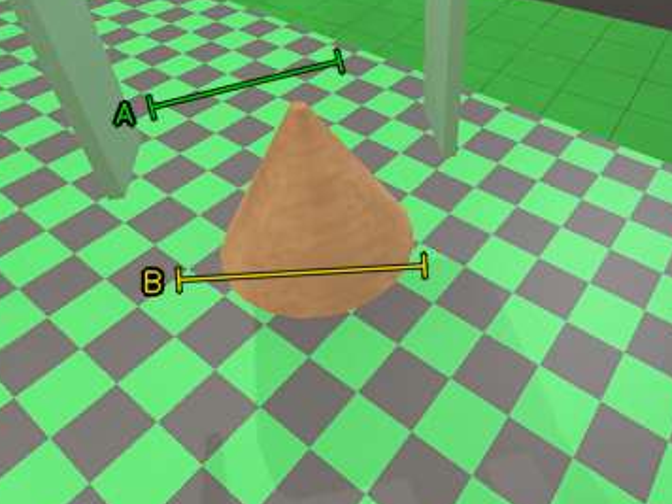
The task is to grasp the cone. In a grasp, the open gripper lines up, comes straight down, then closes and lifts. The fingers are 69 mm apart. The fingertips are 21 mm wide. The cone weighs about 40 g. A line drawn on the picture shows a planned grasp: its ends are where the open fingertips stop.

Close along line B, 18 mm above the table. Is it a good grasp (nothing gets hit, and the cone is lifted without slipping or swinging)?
No.
